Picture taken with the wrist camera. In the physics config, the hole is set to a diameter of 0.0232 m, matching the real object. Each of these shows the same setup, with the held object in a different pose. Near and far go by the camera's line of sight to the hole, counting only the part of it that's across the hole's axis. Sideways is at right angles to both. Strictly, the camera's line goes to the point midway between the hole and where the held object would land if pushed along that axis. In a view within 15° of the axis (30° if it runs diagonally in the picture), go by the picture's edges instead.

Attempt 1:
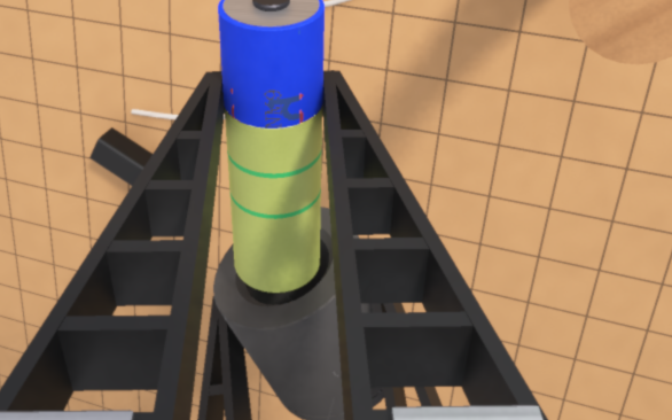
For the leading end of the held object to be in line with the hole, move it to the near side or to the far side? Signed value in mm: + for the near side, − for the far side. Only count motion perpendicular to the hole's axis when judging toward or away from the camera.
-4

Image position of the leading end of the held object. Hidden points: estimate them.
(277, 261)

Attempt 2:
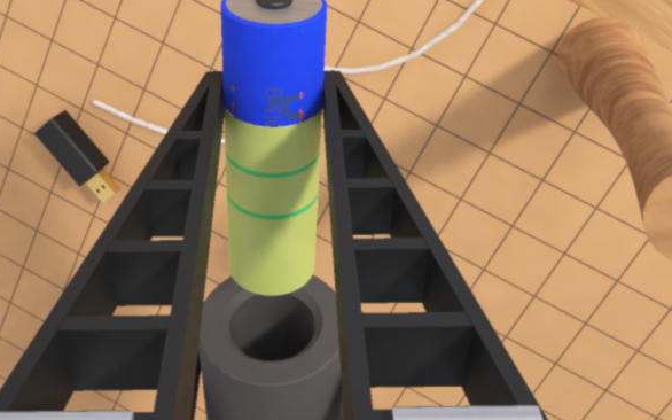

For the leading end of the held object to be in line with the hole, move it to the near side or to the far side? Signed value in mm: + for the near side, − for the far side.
-4

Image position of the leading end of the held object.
(271, 264)

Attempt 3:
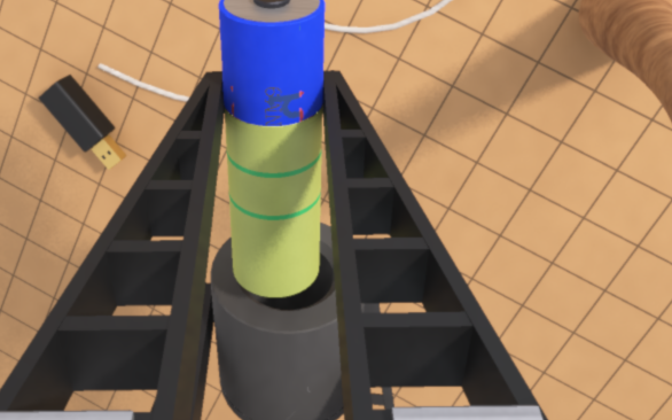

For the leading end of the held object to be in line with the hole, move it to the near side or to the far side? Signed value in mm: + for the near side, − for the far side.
-6

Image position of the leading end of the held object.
(276, 266)

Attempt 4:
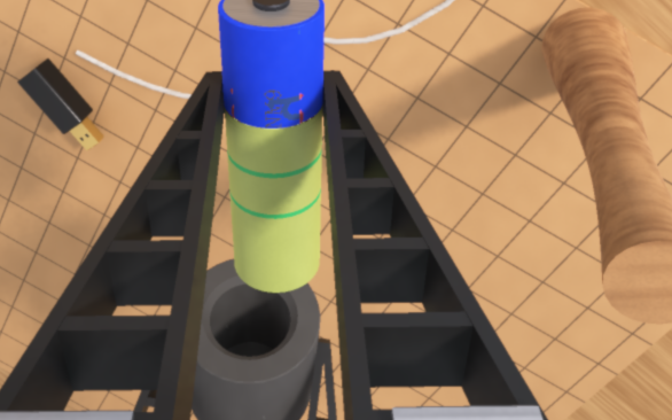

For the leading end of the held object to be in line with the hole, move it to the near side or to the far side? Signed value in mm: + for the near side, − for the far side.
-6

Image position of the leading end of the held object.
(277, 261)

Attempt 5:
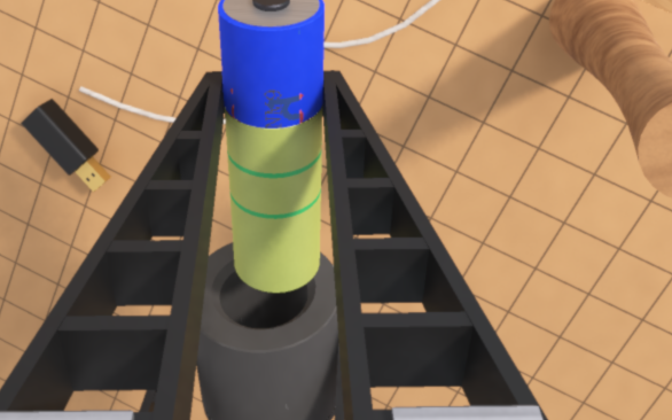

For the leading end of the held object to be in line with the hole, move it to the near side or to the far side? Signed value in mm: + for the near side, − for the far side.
-4

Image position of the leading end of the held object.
(277, 261)
